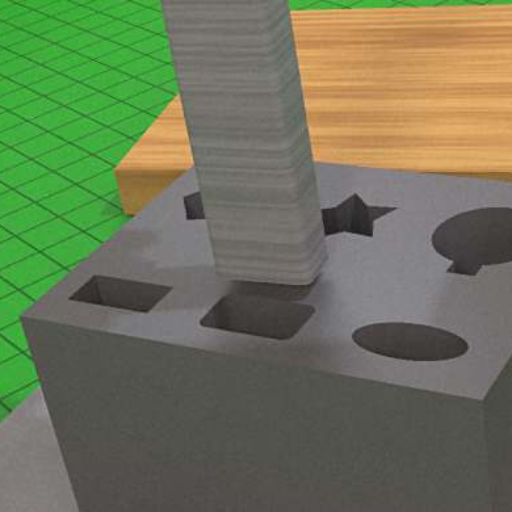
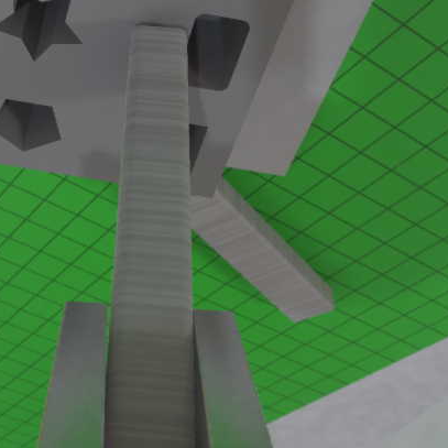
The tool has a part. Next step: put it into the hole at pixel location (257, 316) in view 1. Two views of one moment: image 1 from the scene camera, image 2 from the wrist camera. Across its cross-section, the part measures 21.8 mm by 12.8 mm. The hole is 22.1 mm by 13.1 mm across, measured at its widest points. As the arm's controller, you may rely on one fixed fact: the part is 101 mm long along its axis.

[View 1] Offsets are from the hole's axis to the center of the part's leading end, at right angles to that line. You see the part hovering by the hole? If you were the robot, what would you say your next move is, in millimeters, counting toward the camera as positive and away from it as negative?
+12.5 mm
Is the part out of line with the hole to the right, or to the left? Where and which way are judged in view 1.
right
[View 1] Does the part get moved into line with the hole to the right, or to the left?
left
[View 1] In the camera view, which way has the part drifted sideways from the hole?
To the right
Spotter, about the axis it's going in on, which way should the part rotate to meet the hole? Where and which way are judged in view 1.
Clockwise
